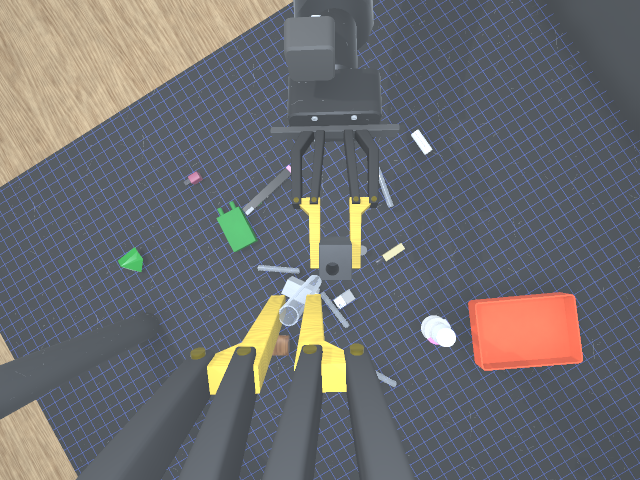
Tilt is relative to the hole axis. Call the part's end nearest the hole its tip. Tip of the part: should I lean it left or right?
Left.
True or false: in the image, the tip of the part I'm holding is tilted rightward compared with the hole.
True
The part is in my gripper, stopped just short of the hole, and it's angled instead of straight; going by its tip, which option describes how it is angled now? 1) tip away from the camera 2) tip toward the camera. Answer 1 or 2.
1
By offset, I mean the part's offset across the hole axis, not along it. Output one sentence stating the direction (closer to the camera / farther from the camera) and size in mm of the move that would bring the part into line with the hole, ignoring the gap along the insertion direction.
Move it 8 mm closer to the camera.
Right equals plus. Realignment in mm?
12 mm
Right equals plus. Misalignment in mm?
-12 mm
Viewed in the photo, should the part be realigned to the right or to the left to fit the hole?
Right
